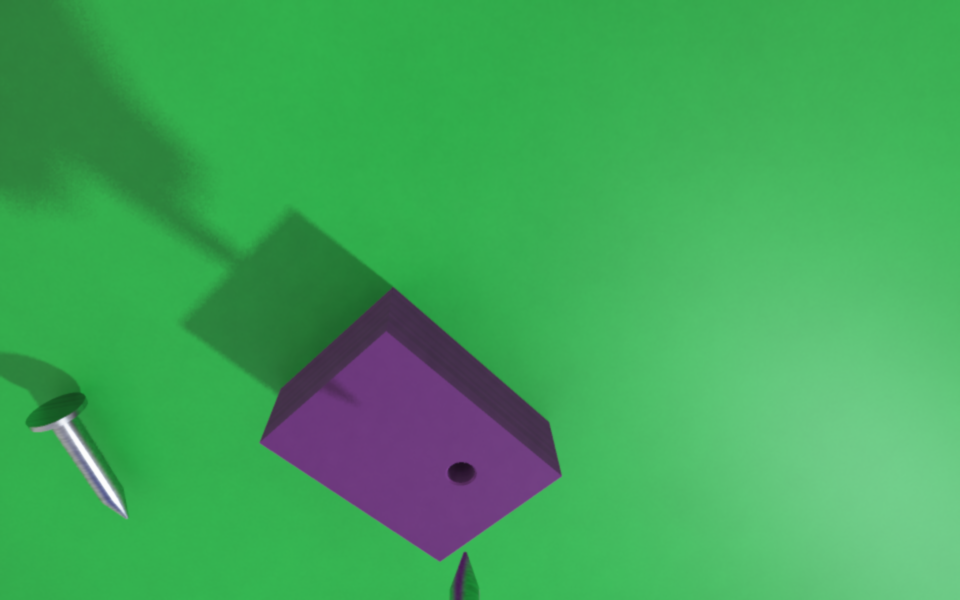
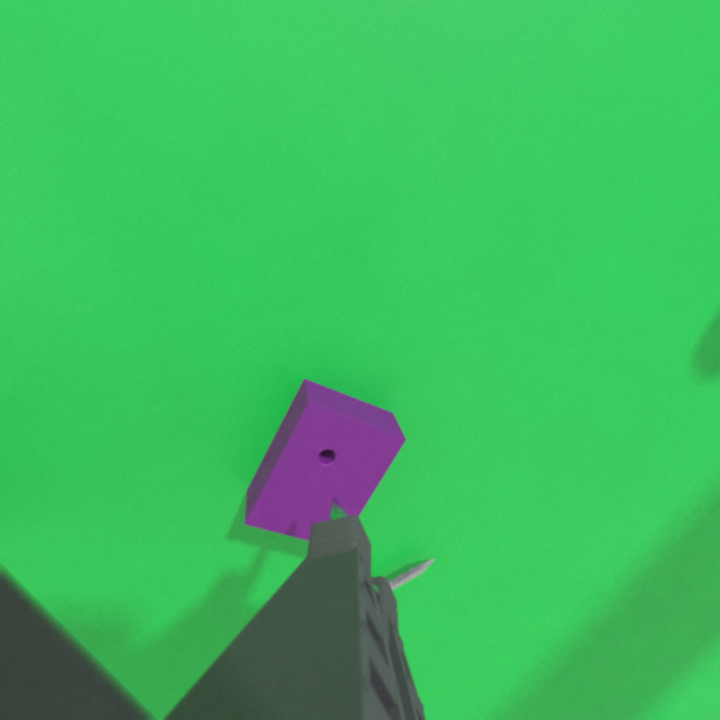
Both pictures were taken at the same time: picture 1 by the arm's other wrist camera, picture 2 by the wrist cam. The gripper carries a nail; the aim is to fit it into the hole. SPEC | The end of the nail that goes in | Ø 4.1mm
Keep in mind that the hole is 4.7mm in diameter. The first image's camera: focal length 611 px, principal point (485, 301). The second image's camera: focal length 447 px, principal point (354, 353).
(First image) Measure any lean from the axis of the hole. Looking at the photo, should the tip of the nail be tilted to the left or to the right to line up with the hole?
To the left.
